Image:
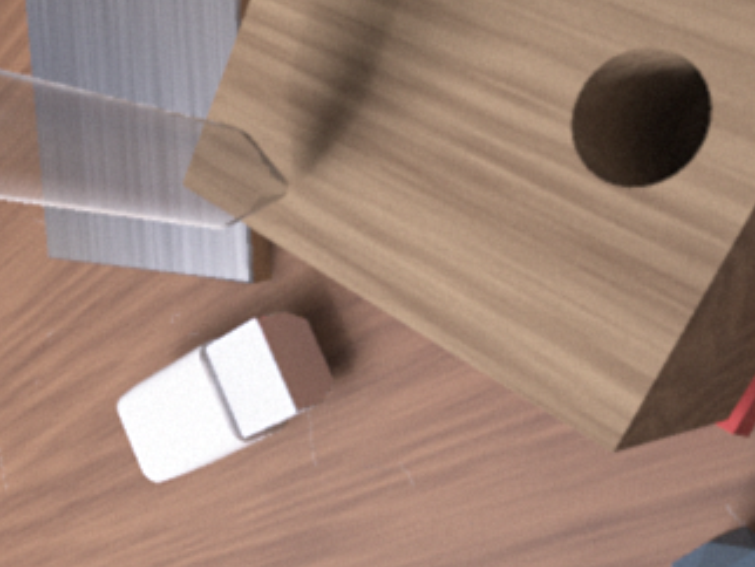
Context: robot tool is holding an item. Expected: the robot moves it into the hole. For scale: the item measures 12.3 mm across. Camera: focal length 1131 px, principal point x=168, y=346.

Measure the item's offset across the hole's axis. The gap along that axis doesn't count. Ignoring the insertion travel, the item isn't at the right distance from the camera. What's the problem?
It's too far from the camera.

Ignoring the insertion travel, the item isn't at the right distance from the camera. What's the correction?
Bring it closer to the camera.

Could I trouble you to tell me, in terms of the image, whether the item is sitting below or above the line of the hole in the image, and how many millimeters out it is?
Below, 14 mm

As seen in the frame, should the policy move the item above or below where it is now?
Above

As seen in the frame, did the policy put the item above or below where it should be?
Below

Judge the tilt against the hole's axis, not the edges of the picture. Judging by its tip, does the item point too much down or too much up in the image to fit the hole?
down

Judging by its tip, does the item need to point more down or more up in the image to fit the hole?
up

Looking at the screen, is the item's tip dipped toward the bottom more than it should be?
Yes
